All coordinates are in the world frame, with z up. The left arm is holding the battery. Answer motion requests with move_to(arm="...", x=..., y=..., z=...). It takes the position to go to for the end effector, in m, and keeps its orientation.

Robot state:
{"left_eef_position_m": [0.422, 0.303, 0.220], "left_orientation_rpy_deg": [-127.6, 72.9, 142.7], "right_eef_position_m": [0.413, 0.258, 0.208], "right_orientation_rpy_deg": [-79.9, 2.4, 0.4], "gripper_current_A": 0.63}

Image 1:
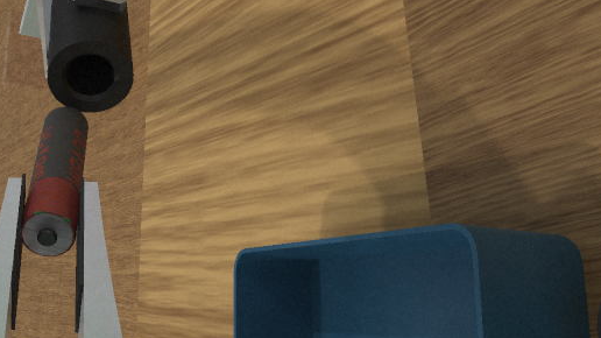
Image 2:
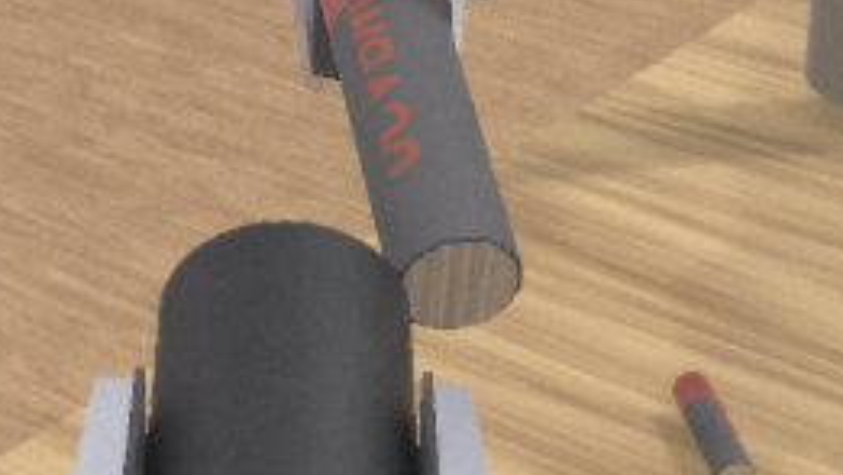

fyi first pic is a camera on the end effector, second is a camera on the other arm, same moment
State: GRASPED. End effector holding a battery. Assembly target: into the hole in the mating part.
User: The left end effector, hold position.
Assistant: move_to(arm="left", x=0.422, y=0.303, z=0.220)
